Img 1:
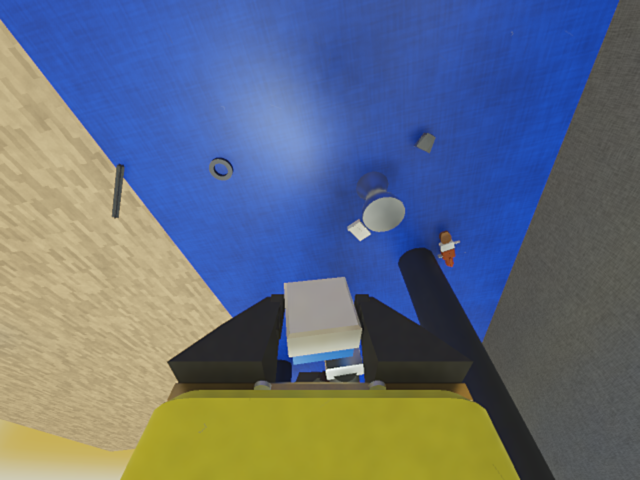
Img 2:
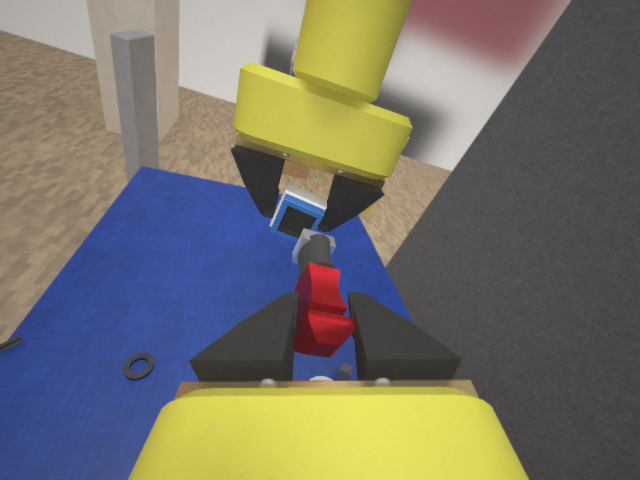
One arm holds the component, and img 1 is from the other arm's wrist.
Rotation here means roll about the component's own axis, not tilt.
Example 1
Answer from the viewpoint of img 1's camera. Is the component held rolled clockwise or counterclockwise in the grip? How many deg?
24° counterclockwise
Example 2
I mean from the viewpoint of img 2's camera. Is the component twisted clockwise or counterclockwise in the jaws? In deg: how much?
24° clockwise
